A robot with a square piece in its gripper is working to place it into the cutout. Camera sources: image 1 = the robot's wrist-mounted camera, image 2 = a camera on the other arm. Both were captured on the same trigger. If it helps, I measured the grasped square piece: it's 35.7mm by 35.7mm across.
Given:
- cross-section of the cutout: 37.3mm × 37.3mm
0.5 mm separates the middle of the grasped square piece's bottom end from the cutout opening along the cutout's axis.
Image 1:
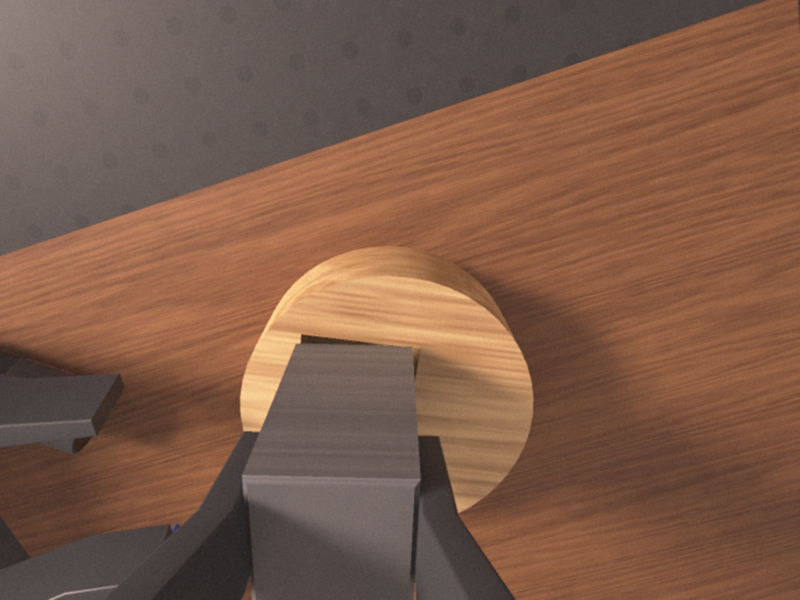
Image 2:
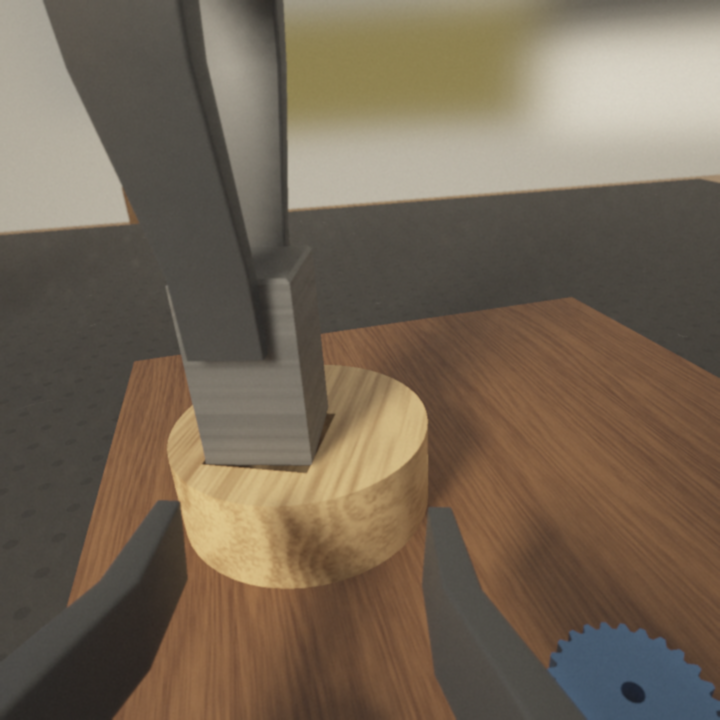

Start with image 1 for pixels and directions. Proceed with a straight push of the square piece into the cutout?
No. Turn the square piece 6.4° clockwise, as seen from its back end. Then guide it straight in.
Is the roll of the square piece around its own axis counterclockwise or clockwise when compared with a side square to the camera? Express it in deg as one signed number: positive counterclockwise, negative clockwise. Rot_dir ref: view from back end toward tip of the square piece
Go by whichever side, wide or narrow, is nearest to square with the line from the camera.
+6.9
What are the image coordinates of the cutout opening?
(354, 393)
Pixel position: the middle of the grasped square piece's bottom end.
(354, 393)
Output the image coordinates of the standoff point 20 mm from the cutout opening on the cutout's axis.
(350, 429)
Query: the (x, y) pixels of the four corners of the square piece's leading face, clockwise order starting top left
(300, 345), (408, 348), (404, 439), (303, 436)
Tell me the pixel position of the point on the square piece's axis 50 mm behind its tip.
(338, 503)
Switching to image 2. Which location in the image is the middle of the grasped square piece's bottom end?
(272, 436)
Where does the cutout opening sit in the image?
(272, 437)
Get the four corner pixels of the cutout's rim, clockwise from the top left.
(244, 408), (335, 413), (307, 473), (201, 464)
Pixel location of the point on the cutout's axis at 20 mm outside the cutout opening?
(265, 388)
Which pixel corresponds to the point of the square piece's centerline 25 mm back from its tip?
(262, 375)
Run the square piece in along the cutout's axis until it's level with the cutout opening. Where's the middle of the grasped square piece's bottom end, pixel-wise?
(272, 437)
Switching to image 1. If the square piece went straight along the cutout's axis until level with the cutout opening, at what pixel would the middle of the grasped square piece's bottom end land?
(354, 393)
